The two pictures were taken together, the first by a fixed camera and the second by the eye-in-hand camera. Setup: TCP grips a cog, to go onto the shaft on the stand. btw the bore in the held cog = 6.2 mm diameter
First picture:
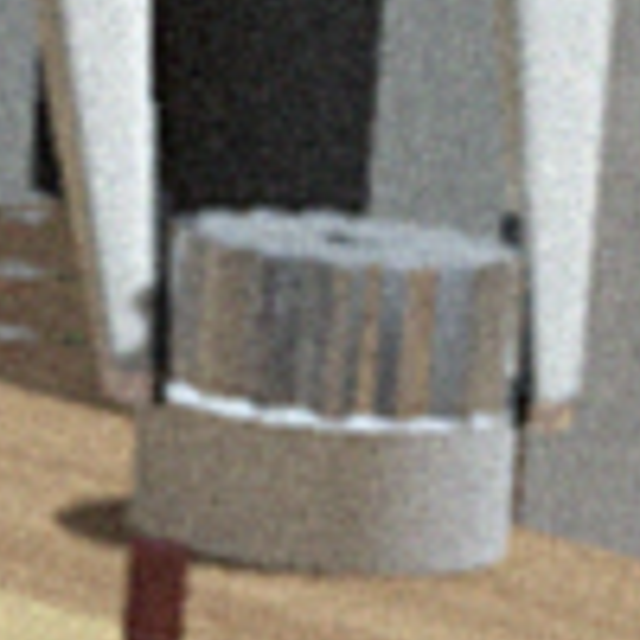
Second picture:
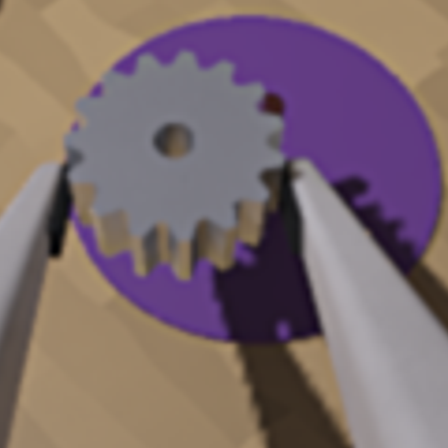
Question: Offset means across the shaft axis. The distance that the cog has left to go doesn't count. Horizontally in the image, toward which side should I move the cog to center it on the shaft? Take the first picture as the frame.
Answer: The left.
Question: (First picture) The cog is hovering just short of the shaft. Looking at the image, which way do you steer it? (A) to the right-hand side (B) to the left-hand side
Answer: B
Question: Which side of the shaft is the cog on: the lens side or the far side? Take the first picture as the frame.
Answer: the far side
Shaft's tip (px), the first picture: (159,543)
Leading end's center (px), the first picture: (337,392)
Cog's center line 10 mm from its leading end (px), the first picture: (346,287)
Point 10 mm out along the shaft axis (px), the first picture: (167,435)
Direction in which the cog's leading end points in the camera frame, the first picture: [-0.07, 0.99, 0.08]
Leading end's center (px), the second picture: (175,186)
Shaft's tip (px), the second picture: (269,105)
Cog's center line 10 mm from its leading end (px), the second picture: (174,155)
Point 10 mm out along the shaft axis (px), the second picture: (273,73)
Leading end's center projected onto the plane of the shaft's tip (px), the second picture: (176,216)
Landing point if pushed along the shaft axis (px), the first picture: (328,506)
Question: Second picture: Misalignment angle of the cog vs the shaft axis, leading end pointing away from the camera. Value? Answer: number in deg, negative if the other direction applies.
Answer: 0.7
